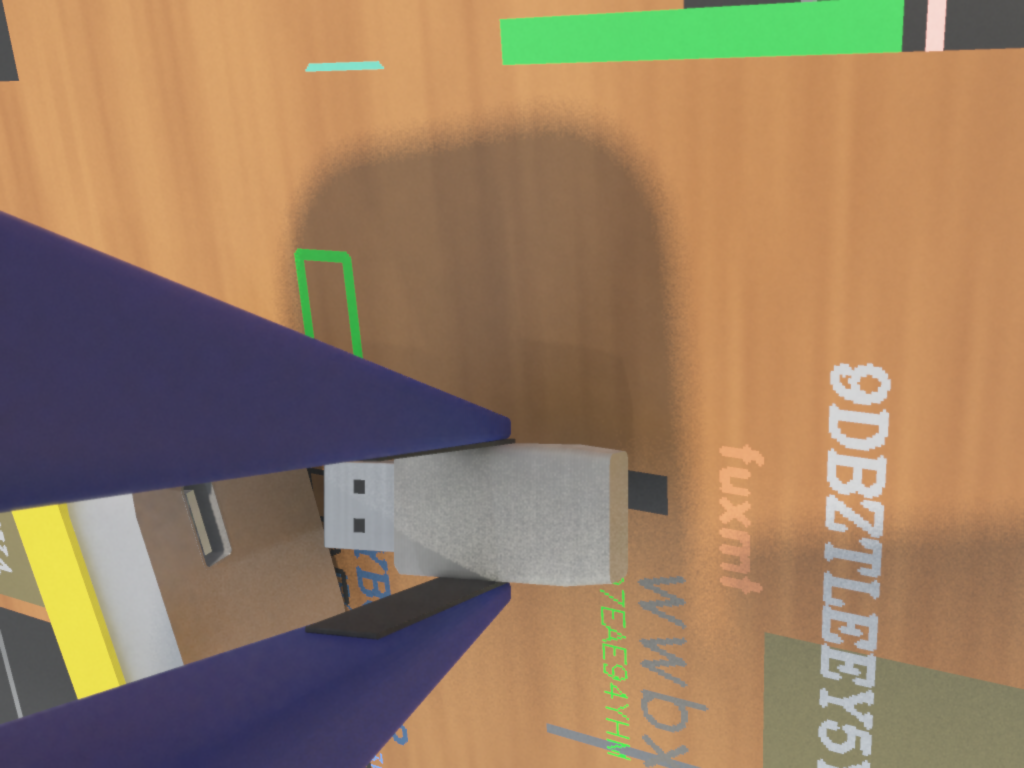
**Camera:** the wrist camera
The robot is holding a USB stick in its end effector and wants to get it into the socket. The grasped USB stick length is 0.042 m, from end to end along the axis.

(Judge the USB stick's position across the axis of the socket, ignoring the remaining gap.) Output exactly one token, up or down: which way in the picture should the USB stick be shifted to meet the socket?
down
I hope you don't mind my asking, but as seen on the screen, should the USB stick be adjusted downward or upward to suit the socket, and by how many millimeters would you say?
Downward, 3 mm
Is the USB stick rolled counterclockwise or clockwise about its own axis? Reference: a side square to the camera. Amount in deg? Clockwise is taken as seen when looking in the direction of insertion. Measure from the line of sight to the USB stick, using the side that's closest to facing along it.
counterclockwise, 7 degrees
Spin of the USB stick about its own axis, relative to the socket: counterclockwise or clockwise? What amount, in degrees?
clockwise, 19 degrees
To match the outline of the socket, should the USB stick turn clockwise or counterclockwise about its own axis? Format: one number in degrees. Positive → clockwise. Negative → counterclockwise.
-19
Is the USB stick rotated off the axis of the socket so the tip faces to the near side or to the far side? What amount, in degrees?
near side, 10 degrees
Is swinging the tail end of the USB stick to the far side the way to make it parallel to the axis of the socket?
no
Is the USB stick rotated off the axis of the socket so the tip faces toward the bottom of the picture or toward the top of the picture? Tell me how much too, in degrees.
up, 1 degree
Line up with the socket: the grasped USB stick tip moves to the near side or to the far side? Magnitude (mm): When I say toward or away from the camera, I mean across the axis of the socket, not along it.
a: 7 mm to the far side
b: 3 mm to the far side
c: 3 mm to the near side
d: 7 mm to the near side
d
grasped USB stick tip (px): (331, 502)
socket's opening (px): (207, 520)
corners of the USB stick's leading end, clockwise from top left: (323, 460), (340, 458), (340, 543), (323, 547)
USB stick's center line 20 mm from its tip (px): (461, 508)
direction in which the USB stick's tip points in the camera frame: [-0.93, 0.00, 0.38]
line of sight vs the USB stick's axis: 59 degrees
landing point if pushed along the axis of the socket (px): (242, 501)
